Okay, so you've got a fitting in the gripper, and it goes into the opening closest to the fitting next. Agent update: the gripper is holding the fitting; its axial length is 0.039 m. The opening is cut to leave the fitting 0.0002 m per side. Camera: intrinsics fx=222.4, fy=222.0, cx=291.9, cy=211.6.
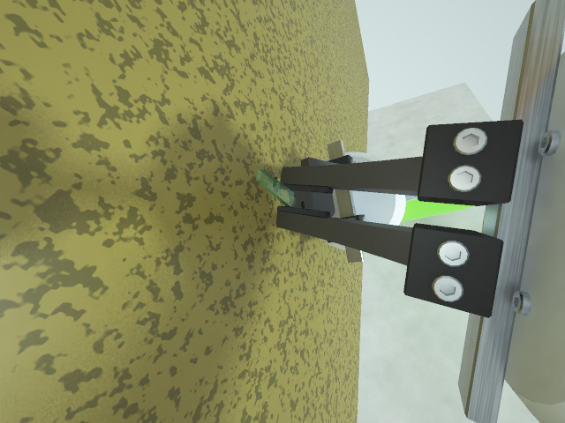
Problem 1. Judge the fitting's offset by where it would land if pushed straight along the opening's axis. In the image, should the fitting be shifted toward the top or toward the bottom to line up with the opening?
Toward the bottom
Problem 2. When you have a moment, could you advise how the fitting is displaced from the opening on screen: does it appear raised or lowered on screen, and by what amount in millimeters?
Raised, 1.1 mm
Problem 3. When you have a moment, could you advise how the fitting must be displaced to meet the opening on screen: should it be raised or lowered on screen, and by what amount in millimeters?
Lowered, 1.1 mm
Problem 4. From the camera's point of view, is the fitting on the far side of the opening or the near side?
The near side
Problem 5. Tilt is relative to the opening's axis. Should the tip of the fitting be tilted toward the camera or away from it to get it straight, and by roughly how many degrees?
Toward the camera, 15°
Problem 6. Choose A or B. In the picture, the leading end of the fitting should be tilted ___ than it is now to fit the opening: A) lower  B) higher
B
